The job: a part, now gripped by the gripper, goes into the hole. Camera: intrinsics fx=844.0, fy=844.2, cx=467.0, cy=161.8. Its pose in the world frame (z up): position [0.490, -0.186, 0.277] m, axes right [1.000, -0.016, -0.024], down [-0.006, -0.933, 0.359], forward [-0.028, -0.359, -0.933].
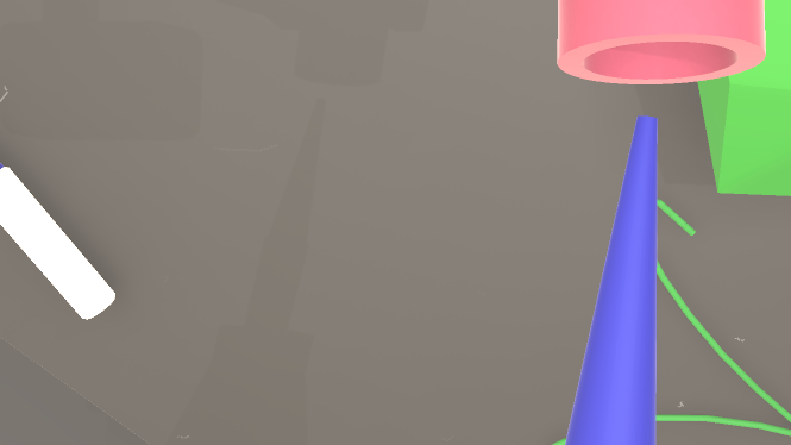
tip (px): x=647, y=117
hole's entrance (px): x=658, y=62
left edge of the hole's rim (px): x=582, y=64
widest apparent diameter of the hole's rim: 156 px
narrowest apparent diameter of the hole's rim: 37 px
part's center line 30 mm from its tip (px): x=617, y=380
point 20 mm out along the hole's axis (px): x=661, y=227
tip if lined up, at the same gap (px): x=659, y=123
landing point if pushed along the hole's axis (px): x=646, y=54
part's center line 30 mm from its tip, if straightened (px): x=650, y=384

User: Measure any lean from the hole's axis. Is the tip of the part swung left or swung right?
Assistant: It's swung right.

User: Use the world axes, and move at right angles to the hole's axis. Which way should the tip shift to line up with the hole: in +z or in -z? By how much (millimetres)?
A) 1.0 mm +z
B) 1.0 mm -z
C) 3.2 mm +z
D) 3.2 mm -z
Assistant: D

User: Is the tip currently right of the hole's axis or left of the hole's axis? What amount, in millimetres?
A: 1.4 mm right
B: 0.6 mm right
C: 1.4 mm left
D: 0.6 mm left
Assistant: C

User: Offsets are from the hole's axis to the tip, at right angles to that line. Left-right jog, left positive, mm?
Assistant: -1.4 mm

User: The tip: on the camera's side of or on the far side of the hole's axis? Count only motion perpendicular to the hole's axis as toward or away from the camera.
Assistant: camera's side

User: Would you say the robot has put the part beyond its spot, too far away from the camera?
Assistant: No

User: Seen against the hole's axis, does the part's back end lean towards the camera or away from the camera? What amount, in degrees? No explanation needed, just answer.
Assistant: away, 1 deg

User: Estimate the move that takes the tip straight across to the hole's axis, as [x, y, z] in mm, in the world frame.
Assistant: [2.1, -1.8, -3.2]

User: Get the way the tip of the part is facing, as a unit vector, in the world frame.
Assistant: [0.13, 0.89, -0.44]

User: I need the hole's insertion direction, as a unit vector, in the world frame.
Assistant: [0.02, 0.88, -0.48]

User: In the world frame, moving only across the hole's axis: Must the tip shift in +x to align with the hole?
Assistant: yes
